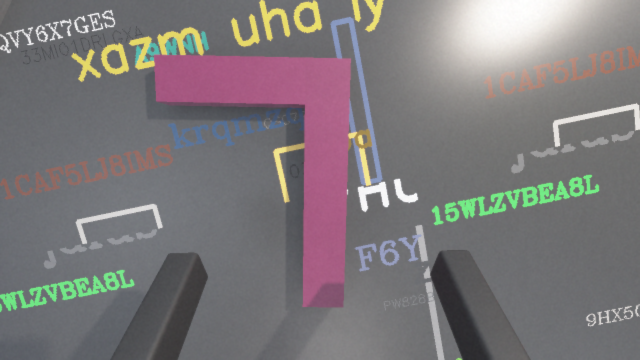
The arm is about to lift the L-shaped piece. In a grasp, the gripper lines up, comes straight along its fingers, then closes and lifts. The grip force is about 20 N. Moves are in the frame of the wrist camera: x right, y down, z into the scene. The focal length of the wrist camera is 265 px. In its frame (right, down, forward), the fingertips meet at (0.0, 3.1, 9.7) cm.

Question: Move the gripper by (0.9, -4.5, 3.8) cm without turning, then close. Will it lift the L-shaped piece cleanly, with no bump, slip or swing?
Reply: Yes

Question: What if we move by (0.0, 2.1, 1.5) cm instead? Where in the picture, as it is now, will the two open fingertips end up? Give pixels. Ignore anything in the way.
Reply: (219, 304) and (418, 301)

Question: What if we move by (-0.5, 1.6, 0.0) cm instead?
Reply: (191, 310) and (420, 308)

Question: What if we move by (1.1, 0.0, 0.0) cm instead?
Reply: (233, 265) and (463, 263)

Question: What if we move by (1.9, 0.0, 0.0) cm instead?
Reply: (256, 265) and (485, 263)
